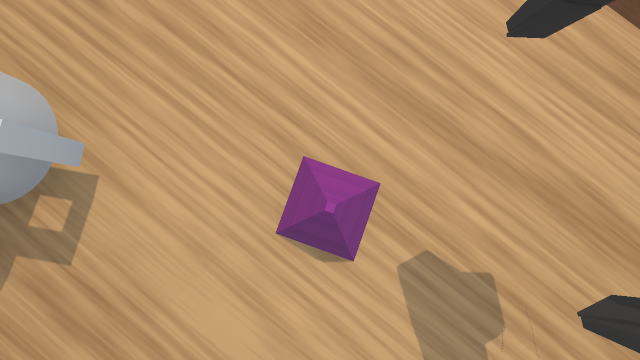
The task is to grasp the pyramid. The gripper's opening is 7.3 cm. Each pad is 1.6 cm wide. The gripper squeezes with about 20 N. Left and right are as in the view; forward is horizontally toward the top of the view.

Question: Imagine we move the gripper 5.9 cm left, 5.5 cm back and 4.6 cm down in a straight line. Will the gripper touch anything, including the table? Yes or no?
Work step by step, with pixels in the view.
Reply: Path of the gripper's tip: (558, 166) to (332, 325)
Height above the table: 10.3 cm to 5.6 cm
Nothing is in the way.
Answer: No
